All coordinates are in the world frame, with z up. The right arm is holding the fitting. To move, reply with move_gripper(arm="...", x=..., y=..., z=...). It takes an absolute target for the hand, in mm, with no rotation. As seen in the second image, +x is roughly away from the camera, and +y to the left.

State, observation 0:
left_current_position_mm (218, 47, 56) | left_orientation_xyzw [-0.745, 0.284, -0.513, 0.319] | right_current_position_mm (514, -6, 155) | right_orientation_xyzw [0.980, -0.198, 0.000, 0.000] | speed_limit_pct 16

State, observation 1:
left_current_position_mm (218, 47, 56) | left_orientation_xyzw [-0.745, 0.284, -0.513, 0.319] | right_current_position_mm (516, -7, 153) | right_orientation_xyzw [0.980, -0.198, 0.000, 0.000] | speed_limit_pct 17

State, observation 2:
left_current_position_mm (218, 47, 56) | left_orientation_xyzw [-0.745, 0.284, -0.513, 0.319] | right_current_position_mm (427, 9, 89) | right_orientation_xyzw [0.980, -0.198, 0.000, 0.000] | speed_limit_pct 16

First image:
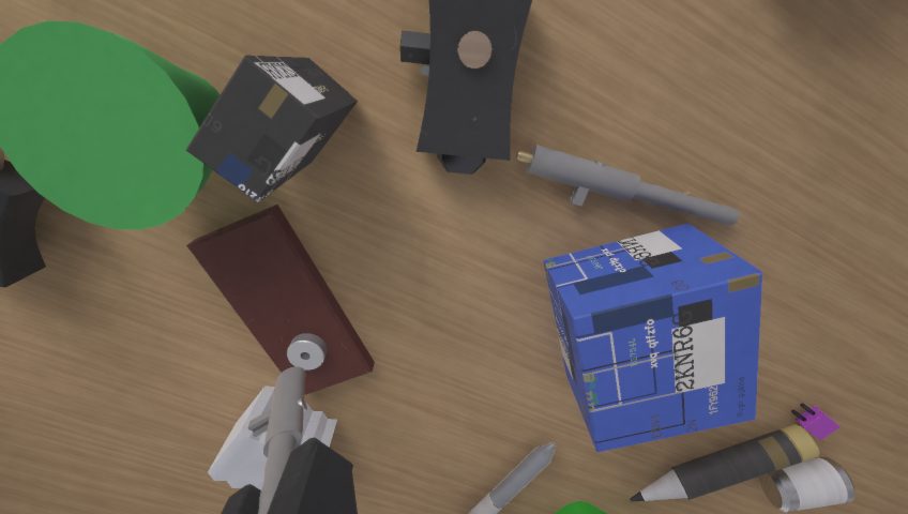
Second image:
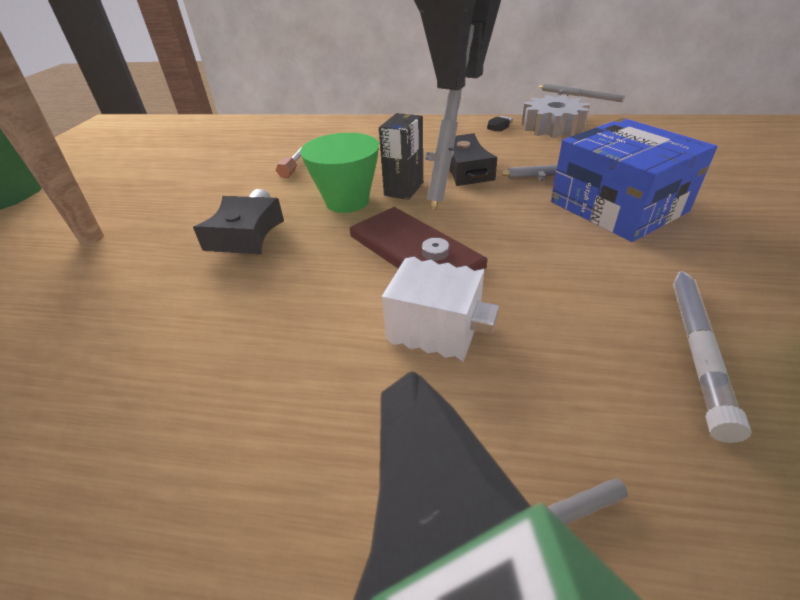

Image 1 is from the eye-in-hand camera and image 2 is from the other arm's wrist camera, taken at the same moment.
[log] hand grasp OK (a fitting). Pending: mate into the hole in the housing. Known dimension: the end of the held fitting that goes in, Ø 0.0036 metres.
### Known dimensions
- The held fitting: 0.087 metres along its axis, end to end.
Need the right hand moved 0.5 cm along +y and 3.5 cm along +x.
move_gripper(arm="right", x=462, y=14, z=89)

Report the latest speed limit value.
16%

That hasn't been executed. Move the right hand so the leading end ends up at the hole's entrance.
move_gripper(arm="right", x=420, y=7, z=71)
